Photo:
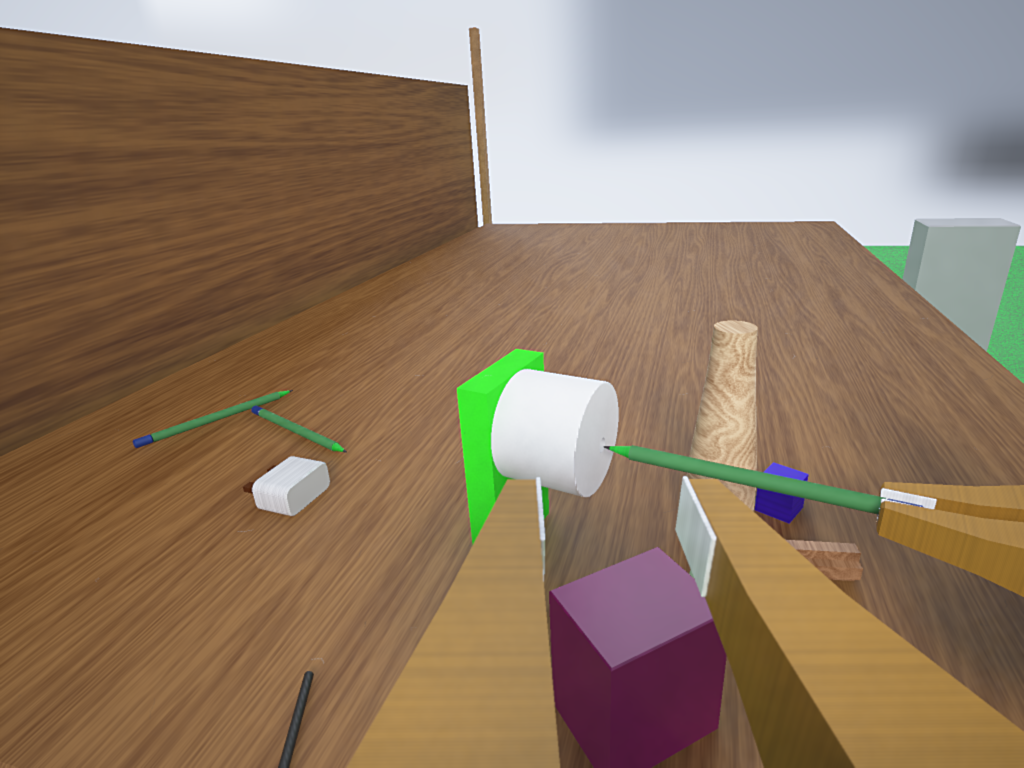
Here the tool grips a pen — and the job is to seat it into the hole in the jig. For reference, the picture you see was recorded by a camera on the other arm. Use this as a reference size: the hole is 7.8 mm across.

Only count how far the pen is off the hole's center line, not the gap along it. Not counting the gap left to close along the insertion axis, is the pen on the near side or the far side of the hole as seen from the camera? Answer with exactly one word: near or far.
near
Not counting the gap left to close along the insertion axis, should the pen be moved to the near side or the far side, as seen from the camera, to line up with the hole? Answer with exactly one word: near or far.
far
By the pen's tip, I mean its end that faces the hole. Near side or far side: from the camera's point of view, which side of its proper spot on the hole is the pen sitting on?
Near side
